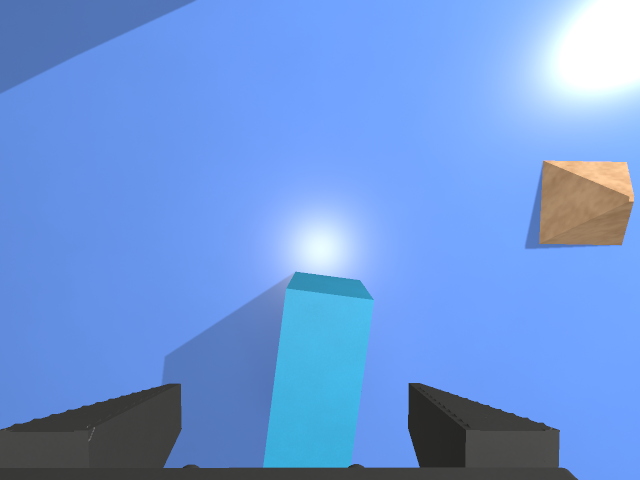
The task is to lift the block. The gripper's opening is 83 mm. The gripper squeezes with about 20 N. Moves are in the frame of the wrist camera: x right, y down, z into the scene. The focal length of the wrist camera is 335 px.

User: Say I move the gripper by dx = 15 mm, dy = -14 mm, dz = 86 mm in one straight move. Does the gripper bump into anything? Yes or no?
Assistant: No
